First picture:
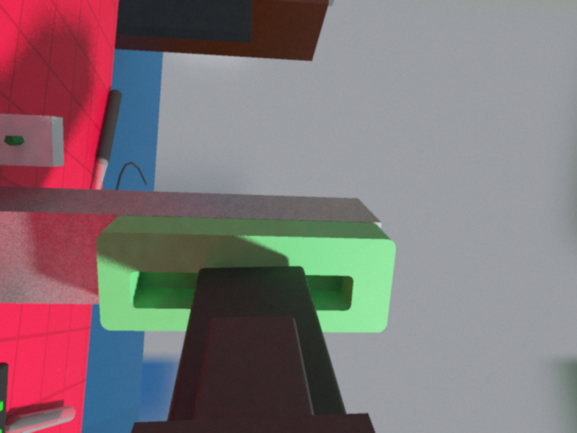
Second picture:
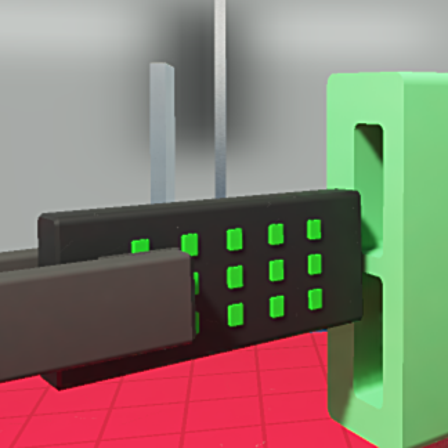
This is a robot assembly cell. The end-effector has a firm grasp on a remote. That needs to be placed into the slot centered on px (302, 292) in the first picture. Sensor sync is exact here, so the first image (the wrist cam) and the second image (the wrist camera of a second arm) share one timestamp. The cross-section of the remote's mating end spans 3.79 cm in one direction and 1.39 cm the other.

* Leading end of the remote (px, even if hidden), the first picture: (251, 283)
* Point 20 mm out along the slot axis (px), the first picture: (308, 317)
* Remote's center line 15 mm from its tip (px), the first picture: (252, 303)
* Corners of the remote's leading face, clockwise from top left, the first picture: (200, 269), (302, 266), (301, 297), (201, 300)
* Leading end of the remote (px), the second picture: (349, 253)
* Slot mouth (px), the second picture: (368, 189)
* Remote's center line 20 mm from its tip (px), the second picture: (291, 262)
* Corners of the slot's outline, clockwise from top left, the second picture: (354, 122), (383, 124), (383, 259), (353, 251)
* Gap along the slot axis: 3.4 mm
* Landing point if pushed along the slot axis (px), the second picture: (358, 251)
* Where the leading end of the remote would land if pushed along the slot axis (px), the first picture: (251, 279)
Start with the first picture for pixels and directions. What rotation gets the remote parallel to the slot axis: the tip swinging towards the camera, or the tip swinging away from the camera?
Away
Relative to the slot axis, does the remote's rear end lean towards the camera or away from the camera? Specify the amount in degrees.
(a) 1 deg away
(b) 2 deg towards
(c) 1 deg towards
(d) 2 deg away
d
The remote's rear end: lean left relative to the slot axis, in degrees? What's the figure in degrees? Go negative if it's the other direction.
0
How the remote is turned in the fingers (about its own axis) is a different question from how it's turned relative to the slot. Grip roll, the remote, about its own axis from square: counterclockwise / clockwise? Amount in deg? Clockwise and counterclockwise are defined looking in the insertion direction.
0 deg
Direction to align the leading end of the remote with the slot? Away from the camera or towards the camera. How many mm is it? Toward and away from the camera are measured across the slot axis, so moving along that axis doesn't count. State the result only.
8.2 mm away
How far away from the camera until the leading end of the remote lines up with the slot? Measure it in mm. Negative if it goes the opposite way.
8.2
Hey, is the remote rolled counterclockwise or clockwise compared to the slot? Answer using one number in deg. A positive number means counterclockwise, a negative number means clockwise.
2
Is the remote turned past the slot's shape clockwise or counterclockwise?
counterclockwise
